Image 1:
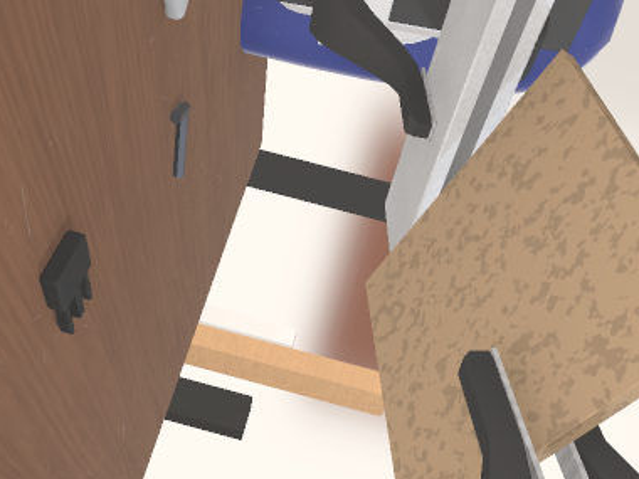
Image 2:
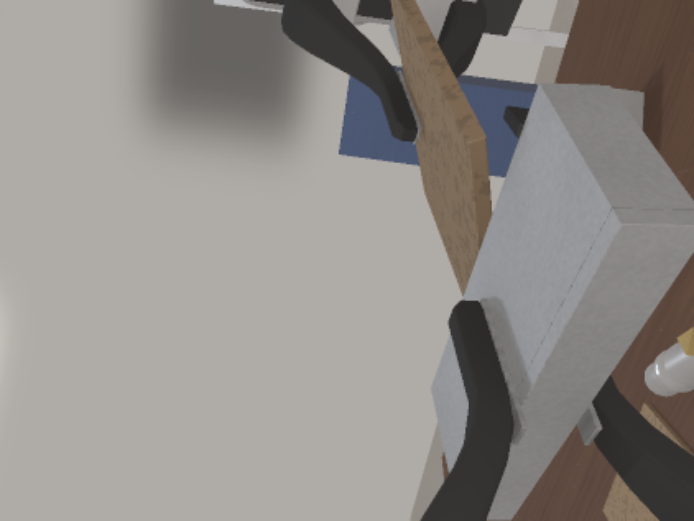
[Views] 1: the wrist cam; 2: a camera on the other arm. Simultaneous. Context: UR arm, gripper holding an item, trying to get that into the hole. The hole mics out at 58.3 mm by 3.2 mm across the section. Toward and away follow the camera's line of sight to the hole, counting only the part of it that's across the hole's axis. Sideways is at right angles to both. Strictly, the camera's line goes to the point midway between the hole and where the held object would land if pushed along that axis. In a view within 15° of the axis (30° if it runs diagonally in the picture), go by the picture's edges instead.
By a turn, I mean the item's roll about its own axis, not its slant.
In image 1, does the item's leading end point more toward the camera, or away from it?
Away
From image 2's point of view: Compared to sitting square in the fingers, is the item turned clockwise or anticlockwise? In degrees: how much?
27° anticlockwise
